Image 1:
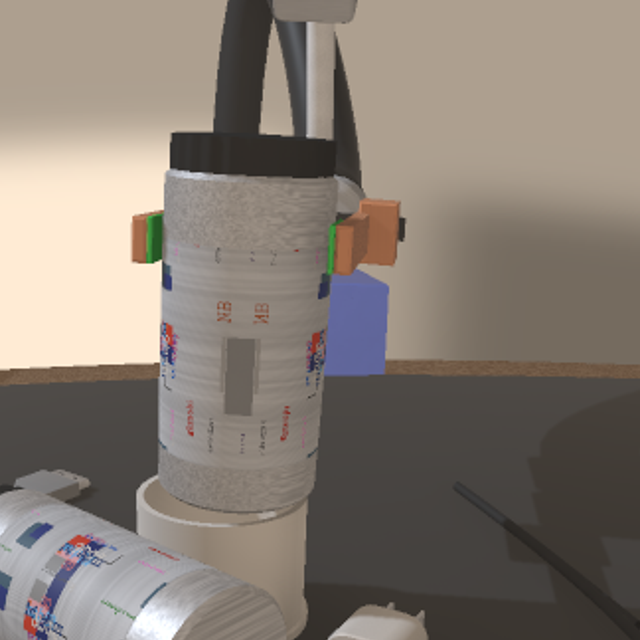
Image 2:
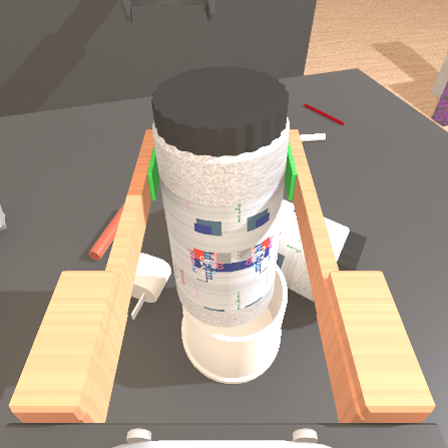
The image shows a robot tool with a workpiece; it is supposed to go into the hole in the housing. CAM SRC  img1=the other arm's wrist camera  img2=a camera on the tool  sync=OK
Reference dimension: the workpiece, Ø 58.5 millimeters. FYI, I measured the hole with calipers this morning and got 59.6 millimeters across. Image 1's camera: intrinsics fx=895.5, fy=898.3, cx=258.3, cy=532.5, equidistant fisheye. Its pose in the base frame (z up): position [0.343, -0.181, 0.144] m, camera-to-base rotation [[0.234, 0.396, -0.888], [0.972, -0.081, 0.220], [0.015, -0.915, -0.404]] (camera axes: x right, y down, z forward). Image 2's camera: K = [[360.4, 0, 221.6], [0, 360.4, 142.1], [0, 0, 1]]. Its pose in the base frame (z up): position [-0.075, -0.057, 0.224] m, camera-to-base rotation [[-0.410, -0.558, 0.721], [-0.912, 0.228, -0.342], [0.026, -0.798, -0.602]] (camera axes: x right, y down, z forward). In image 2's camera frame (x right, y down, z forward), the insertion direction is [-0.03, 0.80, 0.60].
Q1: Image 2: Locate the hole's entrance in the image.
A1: (234,286)
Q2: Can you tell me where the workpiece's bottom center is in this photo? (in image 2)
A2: (225,281)
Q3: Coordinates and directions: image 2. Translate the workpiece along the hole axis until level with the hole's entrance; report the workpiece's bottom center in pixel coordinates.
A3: (225,286)
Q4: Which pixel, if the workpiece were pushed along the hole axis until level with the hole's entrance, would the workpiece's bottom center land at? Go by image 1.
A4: (236,494)
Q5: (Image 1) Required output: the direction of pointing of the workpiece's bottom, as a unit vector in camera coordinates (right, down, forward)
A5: [-0.05, 0.89, 0.45]
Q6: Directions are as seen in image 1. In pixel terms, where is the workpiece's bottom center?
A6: (236,482)
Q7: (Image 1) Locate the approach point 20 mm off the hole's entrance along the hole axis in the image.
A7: (221,442)
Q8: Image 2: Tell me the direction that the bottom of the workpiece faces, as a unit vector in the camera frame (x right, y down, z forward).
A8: [0.02, 0.82, 0.57]
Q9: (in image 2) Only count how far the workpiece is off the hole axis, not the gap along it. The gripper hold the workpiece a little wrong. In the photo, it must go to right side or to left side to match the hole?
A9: Right side
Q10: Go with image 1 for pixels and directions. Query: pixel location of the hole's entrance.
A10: (221,492)
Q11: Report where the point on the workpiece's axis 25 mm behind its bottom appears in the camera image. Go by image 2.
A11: (224,254)
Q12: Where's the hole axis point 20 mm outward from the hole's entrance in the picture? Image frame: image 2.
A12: (236,267)
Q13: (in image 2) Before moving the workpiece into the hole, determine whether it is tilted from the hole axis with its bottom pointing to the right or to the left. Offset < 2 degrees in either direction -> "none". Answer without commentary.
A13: Right
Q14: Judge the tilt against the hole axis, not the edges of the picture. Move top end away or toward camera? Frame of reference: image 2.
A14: toward
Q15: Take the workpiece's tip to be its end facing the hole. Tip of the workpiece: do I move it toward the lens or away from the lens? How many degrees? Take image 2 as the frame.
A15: Away from the lens, 2°
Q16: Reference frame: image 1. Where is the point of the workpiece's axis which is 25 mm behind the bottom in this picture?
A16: (239,419)
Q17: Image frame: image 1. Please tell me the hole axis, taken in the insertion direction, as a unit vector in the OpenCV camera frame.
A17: [-0.01, 0.91, 0.40]
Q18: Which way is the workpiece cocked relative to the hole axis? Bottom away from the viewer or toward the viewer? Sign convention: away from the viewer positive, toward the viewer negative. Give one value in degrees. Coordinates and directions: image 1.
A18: 3
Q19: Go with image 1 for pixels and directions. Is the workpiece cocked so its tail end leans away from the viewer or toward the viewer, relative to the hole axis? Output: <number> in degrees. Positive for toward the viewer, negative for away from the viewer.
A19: 3
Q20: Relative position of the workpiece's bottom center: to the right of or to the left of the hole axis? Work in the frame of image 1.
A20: Right
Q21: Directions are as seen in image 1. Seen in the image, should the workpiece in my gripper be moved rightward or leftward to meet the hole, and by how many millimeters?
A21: Leftward, 5 mm
